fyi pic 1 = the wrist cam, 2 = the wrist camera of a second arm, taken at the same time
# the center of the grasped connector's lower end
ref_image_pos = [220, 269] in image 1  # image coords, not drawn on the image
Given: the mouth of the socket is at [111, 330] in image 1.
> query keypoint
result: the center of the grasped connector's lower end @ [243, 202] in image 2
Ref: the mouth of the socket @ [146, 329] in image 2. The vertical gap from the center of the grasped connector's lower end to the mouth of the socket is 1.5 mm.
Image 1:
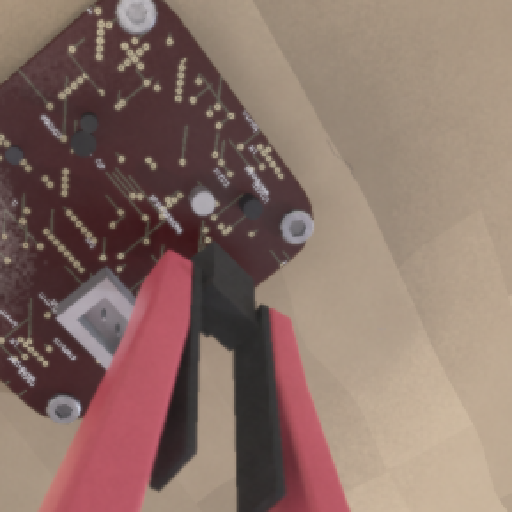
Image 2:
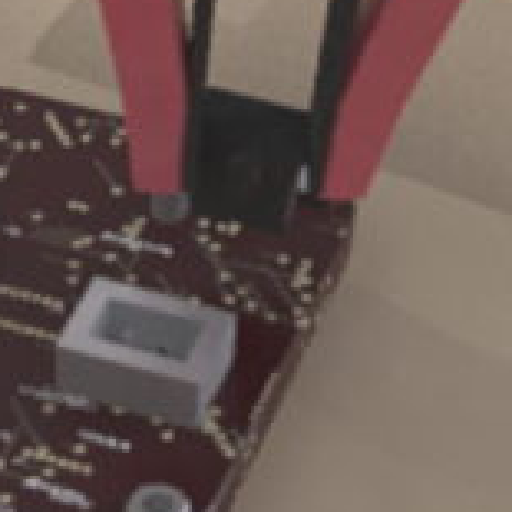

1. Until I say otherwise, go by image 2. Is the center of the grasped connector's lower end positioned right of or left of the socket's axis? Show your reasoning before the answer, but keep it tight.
Leading end at [243, 202], socket at [146, 329]
Gap along the axis ≈ 1.5 mm
Pushed straight in, it lands at [242, 212]
Its miss has a component of 88.6 px right
Scale that way ≈ 8.66 px/mm
Offset = 88.6 / 8.66 = 10.2 mm
Answer: right
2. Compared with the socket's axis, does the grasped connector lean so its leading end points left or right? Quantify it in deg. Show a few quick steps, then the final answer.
Leading end at [243, 202]
10 mm back along its center line: [250, 152]
If it were straight, that would be at [249, 133]
The difference has a component of 2.2 px right
At about 8.77 px/mm, that's 2.2 / 8.77 = 0.3 mm
Its tail end leans asin(0.3 / 10) = 2° that way, so its leading end points left
Answer: 2 degrees left
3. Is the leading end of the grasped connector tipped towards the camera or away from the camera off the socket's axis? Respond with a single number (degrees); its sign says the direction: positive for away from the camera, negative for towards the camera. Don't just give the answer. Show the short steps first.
Leading end at [243, 202]
10 mm back along its center line: [250, 152]
If it were straight, that would be at [249, 133]
The difference has a component of 15.6 px towards the camera
At about 5.45 px/mm, that's 15.6 / 5.45 = 2.9 mm
Its tail end leans asin(2.9 / 10) = 17° that way, so its leading end points away from the camera
Answer: 17
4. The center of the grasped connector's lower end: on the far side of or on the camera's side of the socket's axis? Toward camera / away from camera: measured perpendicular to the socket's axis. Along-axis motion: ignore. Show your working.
Image 2: leading end at [243, 202], socket at [146, 329]
Image 1: leading end at [220, 269], socket at [111, 330]
Let g be the gap along the axis, d the offset away from image 2's camera, and s the offset to the right in image 2
s ≈ 10.2 mm
In image 2 it looks 15.2 mm out along the axis: 0.74 g + 0.67 d - 0.02 s = 15.2
In image 1 it looks -10.0 mm out along the axis: 0.39 g - 0.75 d + 0.53 s = -10.0
Solving: g = 1.5 mm, d = 21.3 mm
Answer: far side
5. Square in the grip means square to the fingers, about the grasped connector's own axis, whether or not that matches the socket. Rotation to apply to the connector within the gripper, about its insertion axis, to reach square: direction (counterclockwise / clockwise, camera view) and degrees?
counterclockwise, 15°
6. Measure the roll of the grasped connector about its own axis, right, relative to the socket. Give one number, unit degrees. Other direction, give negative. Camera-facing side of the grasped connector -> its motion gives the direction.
4
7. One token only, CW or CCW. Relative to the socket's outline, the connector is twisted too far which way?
CCW
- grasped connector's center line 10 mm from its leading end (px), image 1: [220, 301]
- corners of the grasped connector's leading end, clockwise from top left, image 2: [205, 168], [297, 192], [282, 238], [189, 213]
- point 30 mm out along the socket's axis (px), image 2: [155, 109]
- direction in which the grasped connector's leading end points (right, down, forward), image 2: [0.00, 0.39, 0.92]
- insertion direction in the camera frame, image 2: [0.00, 0.64, 0.77]
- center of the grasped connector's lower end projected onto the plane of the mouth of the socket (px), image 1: [219, 267]
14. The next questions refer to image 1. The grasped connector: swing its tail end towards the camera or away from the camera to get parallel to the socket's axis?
towards
